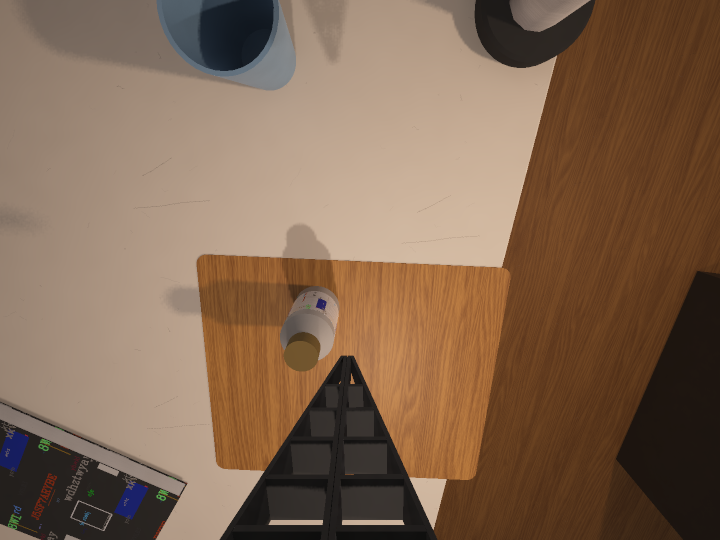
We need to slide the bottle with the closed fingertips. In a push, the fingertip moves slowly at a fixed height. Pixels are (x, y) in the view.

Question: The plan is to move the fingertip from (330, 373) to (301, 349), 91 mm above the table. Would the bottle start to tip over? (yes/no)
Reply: yes
